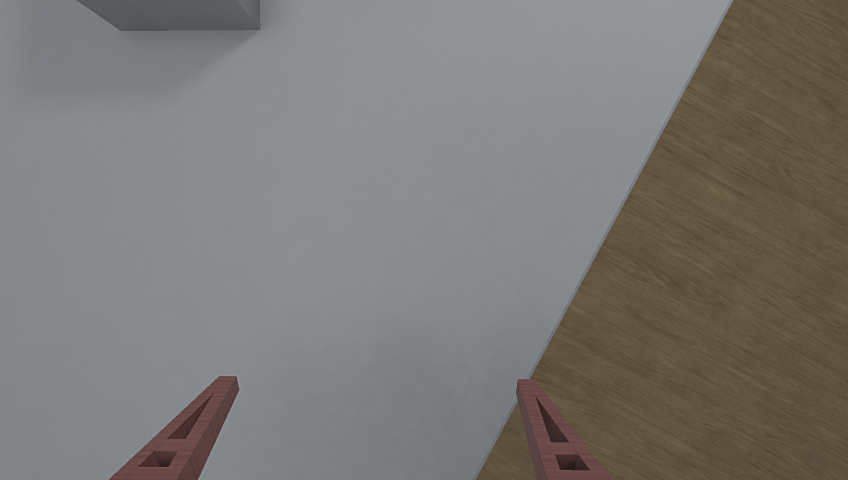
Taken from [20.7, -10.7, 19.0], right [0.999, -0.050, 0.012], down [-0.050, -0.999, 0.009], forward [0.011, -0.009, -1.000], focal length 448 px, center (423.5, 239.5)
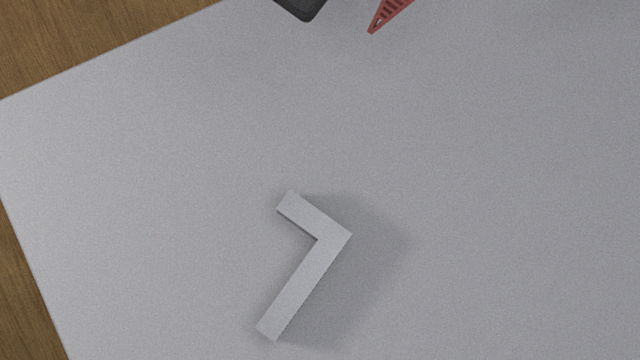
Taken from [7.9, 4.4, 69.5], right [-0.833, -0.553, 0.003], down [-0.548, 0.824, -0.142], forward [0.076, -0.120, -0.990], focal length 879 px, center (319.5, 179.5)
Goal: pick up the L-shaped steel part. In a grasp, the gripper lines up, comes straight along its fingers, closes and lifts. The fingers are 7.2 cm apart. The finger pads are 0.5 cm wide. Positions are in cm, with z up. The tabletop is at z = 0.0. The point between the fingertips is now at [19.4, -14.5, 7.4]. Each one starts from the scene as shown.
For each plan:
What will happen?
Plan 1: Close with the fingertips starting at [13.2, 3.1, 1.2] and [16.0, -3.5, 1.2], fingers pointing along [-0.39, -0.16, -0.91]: It slips out as the fingers close.
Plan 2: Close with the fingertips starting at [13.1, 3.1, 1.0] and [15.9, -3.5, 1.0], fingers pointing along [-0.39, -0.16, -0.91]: A finger catches its edge, and pushes it aside.
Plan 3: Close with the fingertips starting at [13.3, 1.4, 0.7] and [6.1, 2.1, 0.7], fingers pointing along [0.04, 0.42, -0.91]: A finger hits the L-shaped steel part on the way in.
